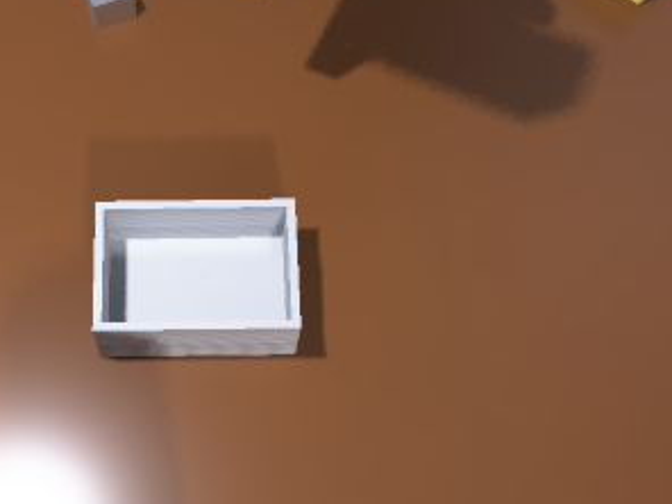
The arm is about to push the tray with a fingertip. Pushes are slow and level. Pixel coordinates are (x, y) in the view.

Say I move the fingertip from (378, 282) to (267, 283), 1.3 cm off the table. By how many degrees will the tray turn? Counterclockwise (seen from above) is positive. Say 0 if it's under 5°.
0

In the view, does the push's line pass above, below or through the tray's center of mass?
Through it

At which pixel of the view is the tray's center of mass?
(196, 282)

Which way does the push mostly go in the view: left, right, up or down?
left
